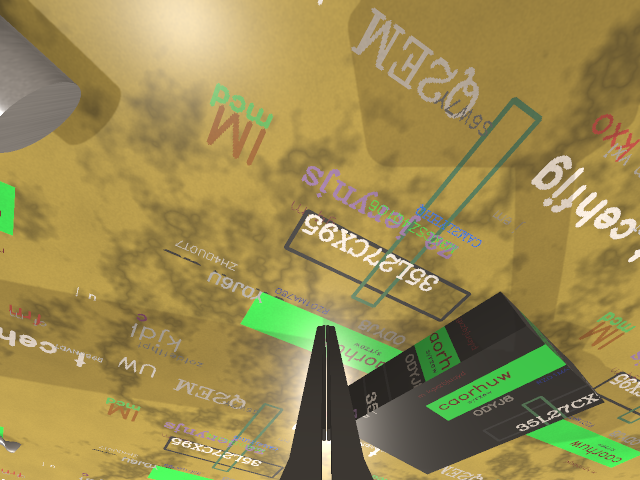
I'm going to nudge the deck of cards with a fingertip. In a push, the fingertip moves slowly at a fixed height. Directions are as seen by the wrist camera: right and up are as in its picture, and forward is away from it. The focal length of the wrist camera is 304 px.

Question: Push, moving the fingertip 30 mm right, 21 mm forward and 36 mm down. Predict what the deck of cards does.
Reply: It slides, and turns counterclockwise by about 20° (seen from above).

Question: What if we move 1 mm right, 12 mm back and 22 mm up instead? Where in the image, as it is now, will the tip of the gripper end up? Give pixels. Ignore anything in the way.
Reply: (328, 276)

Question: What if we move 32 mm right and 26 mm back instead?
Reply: (433, 356)
